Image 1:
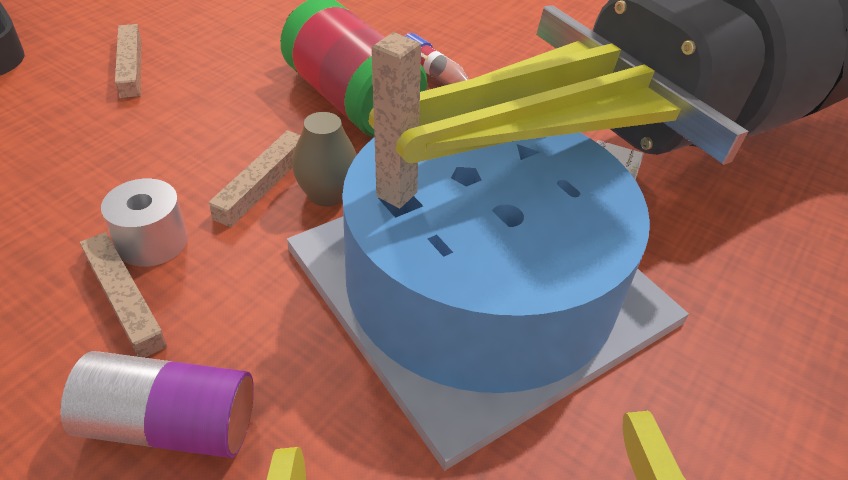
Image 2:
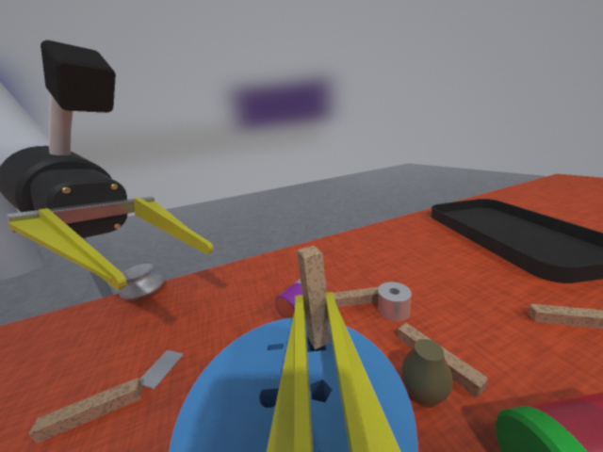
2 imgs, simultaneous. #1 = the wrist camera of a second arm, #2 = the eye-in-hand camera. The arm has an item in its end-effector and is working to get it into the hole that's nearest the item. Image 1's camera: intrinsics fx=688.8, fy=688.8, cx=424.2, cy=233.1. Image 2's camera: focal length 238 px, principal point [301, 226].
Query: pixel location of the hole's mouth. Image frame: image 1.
[400, 202]
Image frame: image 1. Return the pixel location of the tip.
[396, 195]
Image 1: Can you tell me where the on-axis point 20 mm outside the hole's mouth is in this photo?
[402, 155]
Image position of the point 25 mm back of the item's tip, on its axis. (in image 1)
[396, 137]
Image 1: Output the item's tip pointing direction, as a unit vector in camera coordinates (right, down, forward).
[-0.03, 0.69, 0.72]
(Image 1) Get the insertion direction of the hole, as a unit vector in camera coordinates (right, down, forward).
[-0.06, 0.71, 0.71]
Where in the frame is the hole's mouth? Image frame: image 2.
[315, 342]
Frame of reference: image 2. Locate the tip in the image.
[319, 340]
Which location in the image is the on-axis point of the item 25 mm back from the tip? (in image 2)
[315, 305]
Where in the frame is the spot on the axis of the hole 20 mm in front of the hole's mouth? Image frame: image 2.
[312, 315]
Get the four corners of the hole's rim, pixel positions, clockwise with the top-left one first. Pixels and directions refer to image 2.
[305, 336], [324, 334], [326, 350], [306, 352]
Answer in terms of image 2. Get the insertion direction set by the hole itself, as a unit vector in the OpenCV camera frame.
[0.11, 0.92, 0.36]
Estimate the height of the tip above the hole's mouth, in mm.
1.2
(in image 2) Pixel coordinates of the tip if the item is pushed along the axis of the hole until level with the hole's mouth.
[319, 342]
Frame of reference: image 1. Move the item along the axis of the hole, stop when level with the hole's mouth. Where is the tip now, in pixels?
[396, 198]
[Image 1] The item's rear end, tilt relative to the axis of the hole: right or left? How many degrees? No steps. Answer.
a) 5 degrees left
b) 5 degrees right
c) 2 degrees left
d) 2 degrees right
c
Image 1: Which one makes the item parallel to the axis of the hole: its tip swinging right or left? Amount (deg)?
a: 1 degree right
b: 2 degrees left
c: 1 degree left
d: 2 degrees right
b
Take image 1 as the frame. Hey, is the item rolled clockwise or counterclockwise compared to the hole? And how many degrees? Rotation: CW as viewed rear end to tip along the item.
21 degrees counterclockwise
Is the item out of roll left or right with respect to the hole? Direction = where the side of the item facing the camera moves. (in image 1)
Right
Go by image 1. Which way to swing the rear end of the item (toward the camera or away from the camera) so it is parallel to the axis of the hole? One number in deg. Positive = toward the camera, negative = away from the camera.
-1
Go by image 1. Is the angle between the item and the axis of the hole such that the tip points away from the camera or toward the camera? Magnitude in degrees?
1 degree away
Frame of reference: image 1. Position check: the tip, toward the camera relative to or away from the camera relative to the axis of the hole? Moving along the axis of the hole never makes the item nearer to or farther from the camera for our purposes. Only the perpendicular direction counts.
Away
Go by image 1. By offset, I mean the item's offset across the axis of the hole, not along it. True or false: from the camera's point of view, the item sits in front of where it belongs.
False
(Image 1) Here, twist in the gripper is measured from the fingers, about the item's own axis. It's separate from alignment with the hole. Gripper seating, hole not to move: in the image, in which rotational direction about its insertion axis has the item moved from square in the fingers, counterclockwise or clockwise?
Counterclockwise
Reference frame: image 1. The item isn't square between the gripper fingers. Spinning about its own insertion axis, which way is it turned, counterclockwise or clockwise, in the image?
counterclockwise
